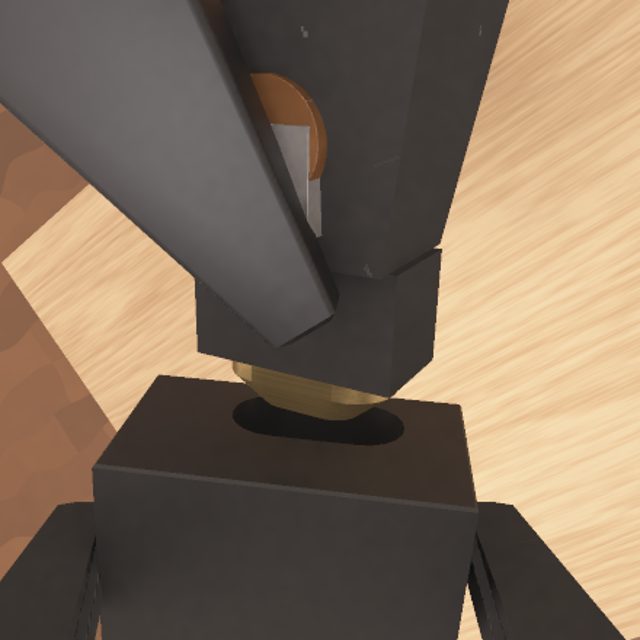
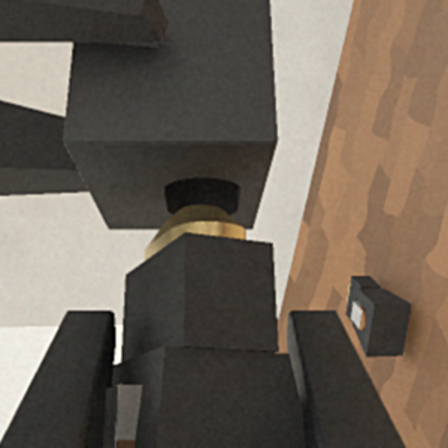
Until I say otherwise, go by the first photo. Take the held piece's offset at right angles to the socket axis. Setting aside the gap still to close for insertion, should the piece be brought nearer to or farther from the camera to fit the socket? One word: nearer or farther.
farther
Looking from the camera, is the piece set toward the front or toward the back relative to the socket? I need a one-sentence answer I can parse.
It is set toward the front.
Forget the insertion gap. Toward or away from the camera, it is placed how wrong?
Too much toward the camera
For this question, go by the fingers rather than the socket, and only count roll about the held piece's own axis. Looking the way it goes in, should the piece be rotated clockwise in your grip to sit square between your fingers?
No
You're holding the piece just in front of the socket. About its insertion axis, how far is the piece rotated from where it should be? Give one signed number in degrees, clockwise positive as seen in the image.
+23°
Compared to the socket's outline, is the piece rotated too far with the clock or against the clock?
with
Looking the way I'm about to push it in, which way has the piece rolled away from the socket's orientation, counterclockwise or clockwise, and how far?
Clockwise, 23°.
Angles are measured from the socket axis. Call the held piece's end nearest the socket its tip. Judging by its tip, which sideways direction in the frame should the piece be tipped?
Left
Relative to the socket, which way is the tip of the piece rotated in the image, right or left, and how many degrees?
Right, 2 degrees
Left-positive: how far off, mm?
0.8 mm
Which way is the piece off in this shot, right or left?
It's off to the left.
